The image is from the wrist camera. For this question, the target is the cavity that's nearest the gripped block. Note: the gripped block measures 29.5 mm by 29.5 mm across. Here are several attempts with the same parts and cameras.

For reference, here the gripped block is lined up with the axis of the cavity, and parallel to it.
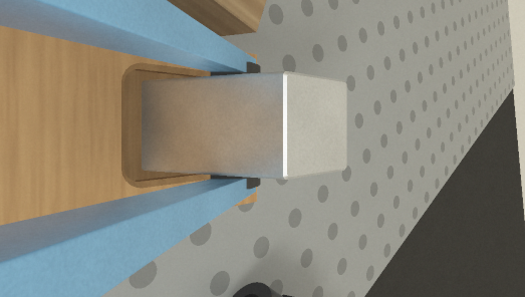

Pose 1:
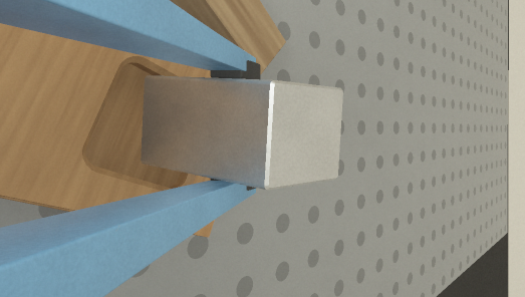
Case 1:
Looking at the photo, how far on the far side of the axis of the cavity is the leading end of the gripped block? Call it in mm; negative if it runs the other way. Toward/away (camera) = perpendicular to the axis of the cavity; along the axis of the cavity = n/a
4.8

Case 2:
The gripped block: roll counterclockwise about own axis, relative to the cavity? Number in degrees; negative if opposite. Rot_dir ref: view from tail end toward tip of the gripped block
22

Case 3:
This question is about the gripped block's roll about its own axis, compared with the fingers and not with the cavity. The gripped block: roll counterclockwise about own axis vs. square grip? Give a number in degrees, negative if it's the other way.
0

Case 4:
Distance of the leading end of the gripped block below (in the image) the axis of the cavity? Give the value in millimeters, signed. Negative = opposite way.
-2.8
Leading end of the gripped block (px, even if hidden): [184, 120]
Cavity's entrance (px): [159, 128]
